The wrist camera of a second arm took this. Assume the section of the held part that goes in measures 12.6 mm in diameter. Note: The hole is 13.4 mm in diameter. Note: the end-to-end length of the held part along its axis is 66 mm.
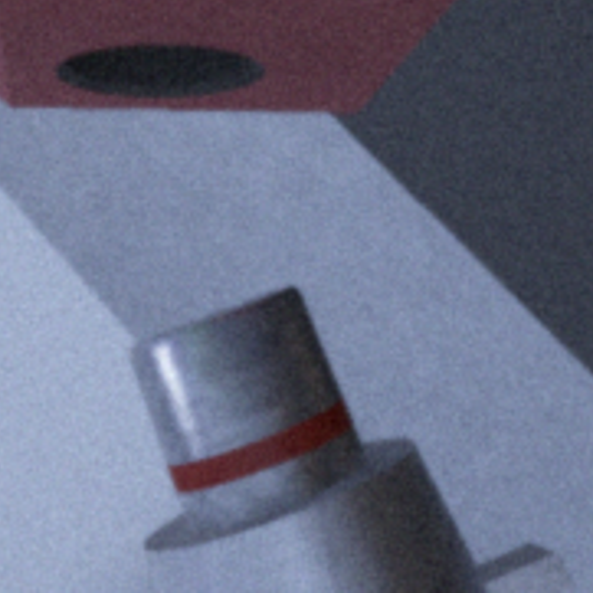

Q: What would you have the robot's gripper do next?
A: Tilt the held part's back end 20.2° left and 6.5° toward the camera, pivoting on its tip. Move the held part 3.2 mm left and 5.1 mm toward the camera. Then push it straight in.
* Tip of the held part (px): [211, 316]
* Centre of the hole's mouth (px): [159, 73]
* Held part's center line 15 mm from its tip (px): [299, 549]
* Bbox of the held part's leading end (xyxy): [130, 284, 292, 347]
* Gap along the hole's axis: 15.6 mm
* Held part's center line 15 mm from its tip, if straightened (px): [220, 566]
